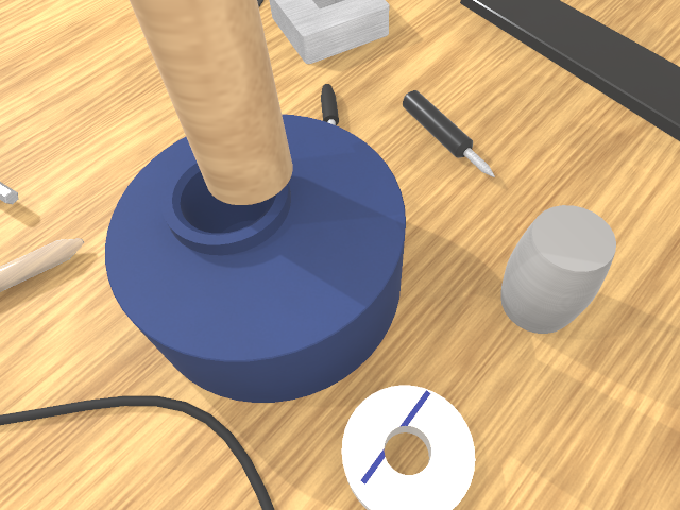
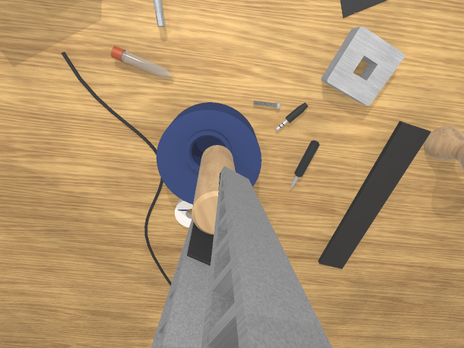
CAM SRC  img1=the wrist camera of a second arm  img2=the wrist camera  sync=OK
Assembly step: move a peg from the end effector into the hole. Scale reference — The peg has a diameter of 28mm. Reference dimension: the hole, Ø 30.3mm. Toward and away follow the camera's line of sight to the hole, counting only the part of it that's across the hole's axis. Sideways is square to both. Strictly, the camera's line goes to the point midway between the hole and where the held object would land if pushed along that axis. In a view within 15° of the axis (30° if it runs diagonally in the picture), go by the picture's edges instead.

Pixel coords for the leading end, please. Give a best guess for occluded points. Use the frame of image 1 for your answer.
(250, 176)
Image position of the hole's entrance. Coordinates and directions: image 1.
(224, 191)
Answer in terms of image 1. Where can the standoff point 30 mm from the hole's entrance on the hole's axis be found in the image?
(197, 121)
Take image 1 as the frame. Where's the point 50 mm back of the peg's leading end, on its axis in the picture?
(205, 31)
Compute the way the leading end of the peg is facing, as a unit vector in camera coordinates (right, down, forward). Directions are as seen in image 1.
[0.08, 0.59, 0.80]
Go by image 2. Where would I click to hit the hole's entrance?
(208, 153)
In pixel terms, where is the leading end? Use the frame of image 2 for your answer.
(217, 159)
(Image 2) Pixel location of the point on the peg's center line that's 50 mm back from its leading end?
(217, 182)
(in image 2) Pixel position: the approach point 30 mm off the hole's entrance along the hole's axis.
(205, 167)
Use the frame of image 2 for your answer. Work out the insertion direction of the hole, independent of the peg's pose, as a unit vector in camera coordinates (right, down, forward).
[-0.02, -0.43, 0.90]
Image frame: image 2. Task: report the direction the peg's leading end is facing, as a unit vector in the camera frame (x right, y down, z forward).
[-0.05, -0.37, 0.93]
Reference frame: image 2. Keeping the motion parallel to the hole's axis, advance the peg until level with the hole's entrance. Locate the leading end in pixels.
(217, 158)
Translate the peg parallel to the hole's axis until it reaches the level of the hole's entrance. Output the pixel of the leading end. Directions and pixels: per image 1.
(252, 181)
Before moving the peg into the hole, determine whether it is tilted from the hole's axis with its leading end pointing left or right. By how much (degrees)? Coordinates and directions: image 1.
0°
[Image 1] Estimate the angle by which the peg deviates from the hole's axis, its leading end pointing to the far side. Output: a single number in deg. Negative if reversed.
-4
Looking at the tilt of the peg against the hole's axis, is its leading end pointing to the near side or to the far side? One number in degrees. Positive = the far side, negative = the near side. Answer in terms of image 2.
4
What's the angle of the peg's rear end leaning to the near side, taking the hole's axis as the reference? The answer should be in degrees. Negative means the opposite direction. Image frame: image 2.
4
